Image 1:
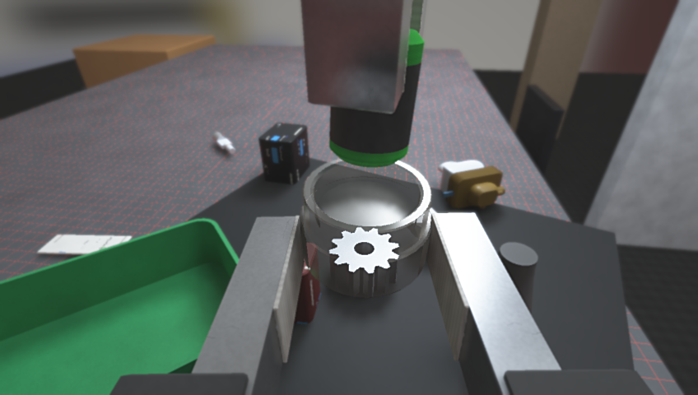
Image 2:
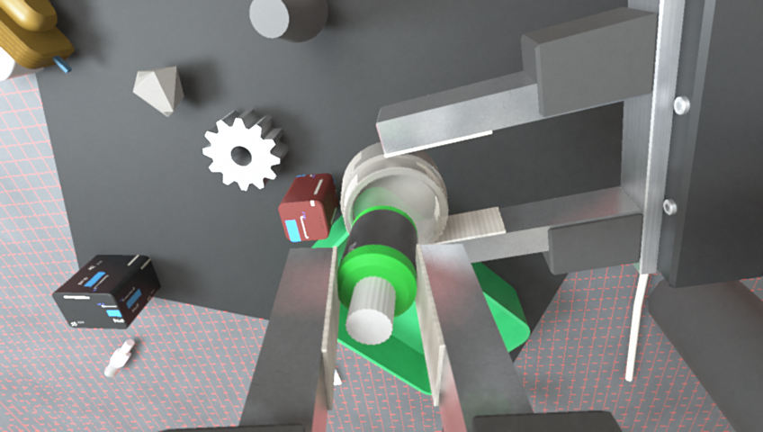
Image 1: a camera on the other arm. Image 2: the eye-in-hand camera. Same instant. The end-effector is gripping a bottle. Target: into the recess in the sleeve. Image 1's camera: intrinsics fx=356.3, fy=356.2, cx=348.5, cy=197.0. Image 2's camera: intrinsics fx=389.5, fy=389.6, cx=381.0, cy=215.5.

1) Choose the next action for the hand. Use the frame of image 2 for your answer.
Swing the bottle's tail end 7.6 deg to the right and 2.0 deg further from the camera, pivoting on its leading end. Move the bottle 4.5 mm to the right. Then slide it straight in.
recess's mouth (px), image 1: (366, 187)
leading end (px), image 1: (367, 153)
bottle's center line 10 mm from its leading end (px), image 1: (371, 118)
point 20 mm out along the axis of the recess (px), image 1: (369, 122)
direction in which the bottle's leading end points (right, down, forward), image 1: [-0.06, 0.86, 0.51]
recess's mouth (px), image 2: (396, 216)
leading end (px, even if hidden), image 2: (384, 232)
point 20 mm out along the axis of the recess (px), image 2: (401, 248)
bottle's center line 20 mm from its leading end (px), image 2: (378, 267)
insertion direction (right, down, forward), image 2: [-0.05, -0.48, 0.88]
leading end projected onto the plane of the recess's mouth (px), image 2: (383, 219)
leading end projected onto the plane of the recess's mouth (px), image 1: (366, 178)
